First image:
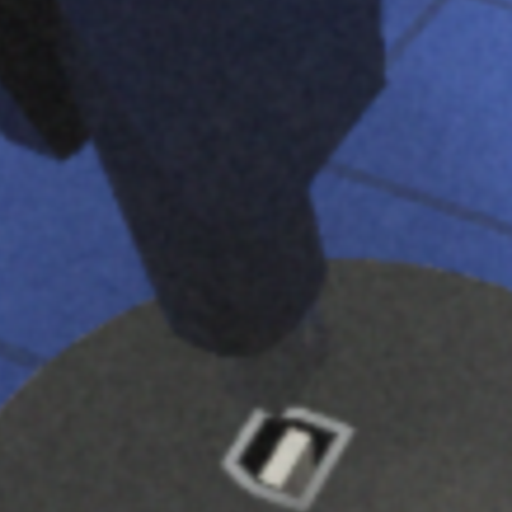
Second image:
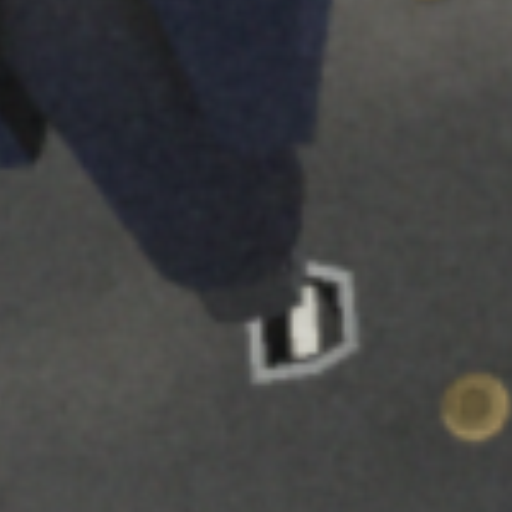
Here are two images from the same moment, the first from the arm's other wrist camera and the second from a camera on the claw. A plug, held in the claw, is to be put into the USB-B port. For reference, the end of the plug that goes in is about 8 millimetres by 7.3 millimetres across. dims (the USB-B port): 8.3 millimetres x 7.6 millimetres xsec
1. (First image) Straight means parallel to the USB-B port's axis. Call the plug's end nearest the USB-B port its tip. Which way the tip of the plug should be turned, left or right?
It should be turned to the left.
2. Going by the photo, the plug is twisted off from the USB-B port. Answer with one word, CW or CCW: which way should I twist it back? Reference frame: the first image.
CCW
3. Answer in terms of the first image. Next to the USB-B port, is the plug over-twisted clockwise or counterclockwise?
clockwise
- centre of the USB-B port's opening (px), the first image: (284, 452)
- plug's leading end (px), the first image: (272, 371)
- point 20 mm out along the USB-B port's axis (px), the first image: (266, 319)
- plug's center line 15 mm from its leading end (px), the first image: (239, 268)
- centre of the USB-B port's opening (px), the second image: (301, 318)
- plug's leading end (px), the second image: (263, 277)
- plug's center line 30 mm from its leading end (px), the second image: (158, 90)
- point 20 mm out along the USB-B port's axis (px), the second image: (238, 252)
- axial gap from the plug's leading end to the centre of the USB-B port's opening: 12.9 mm
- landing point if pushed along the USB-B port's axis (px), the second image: (301, 318)
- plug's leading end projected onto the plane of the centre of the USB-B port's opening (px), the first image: (283, 453)
